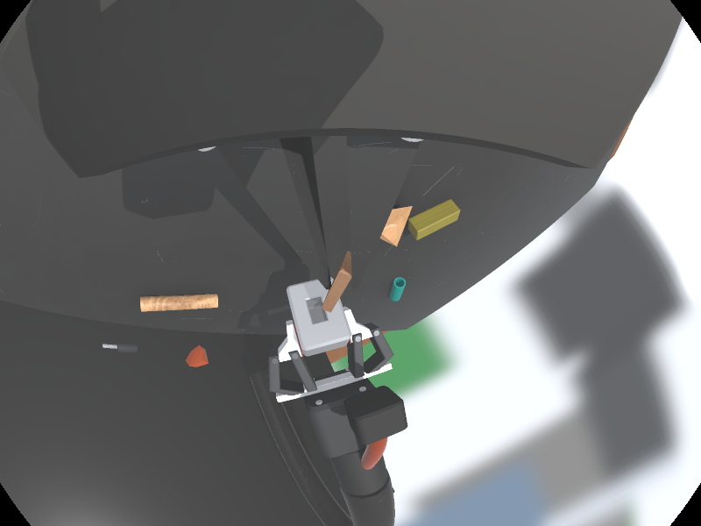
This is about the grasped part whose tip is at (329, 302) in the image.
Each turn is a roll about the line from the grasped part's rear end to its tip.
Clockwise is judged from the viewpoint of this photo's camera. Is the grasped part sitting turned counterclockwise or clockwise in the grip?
Clockwise
